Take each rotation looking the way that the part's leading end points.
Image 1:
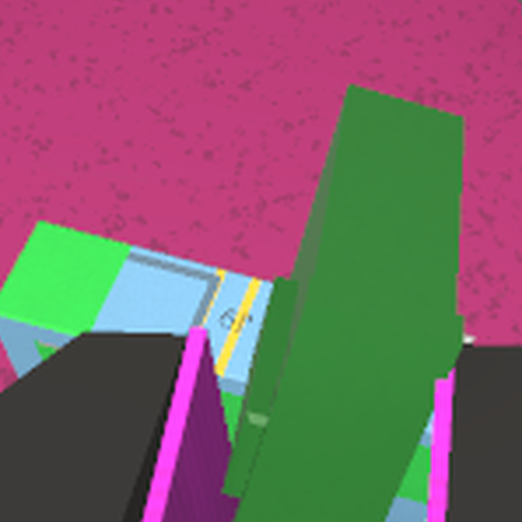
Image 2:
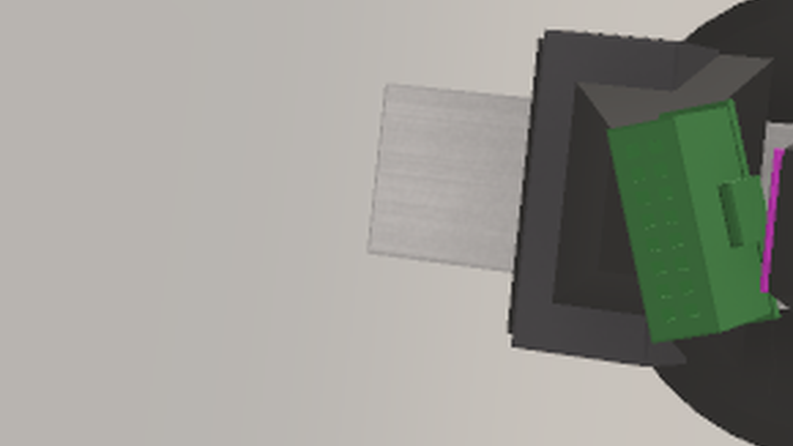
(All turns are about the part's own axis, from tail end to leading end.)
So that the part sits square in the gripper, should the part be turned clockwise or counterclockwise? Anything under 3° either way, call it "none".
Counterclockwise
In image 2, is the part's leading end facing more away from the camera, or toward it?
Toward
